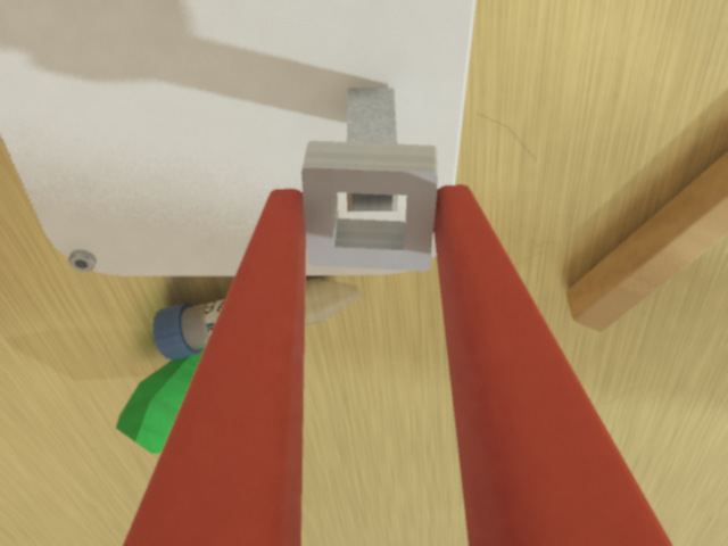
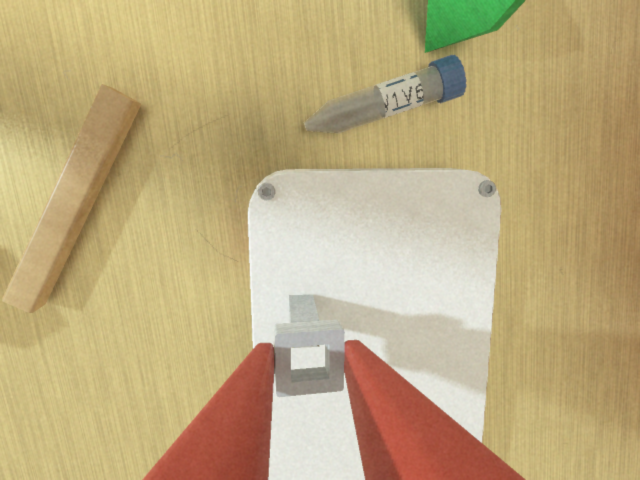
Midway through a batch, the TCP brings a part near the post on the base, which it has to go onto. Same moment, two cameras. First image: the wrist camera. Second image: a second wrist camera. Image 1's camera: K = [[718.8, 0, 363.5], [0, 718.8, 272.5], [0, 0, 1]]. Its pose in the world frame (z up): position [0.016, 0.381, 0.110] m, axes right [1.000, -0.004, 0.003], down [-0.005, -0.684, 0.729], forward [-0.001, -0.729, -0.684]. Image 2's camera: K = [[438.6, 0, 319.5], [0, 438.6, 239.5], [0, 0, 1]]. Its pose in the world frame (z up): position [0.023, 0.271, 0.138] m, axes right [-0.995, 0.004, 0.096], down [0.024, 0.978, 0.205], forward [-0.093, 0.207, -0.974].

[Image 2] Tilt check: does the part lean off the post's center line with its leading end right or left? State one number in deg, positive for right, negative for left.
-3.9

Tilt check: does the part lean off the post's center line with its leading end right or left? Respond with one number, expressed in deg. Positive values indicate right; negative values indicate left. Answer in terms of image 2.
-3.9

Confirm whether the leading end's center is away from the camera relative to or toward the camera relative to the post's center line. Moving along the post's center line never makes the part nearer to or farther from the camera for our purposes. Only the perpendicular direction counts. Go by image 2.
away

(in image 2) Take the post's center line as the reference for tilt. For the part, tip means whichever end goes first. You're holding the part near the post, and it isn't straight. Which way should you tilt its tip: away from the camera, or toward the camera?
away

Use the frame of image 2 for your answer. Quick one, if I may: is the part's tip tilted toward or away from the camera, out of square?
Toward
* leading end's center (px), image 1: [371, 193]
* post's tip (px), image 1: [372, 196]
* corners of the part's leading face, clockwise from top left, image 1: [306, 138], [438, 144], [429, 241], [313, 236]
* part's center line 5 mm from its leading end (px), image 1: [369, 218]
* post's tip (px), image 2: [305, 335]
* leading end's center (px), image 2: [306, 351]
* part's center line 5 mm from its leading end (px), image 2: [309, 361]
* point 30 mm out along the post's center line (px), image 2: [316, 403]
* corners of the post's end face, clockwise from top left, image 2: [294, 325], [316, 324], [316, 345], [294, 346]
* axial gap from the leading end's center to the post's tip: 2.8 mm
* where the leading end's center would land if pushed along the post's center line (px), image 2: [306, 346]
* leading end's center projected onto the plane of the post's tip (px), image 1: [371, 179]
